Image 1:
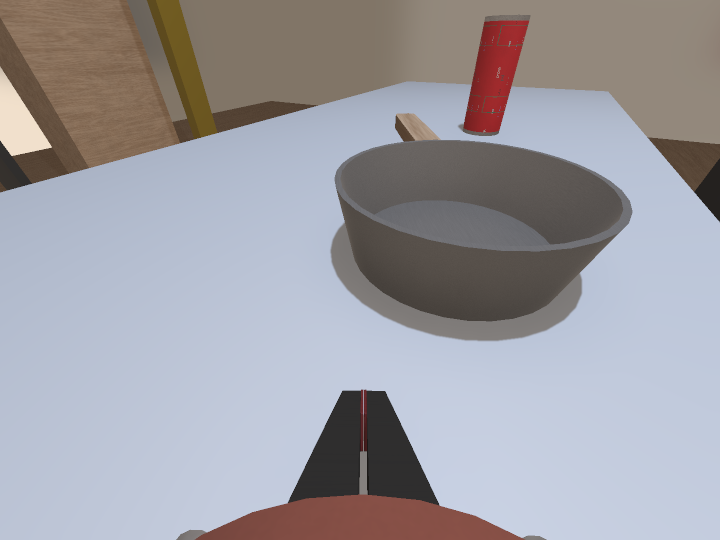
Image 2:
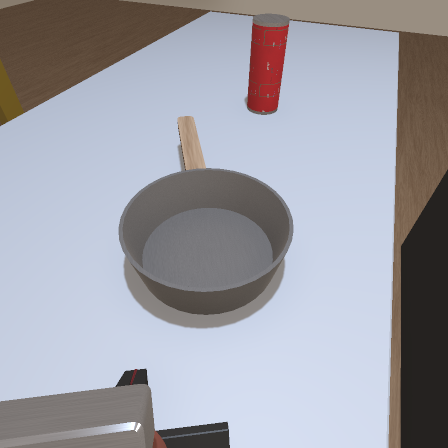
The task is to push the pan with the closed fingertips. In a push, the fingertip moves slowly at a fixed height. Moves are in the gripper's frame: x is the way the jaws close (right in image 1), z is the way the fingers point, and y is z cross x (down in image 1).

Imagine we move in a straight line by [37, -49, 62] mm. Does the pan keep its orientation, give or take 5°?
Yes

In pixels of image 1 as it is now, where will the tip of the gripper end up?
[428, 267]

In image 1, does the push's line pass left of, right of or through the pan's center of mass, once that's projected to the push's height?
Through it

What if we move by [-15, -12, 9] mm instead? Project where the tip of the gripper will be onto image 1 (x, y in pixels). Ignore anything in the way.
[323, 362]

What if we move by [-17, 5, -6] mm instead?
[312, 429]
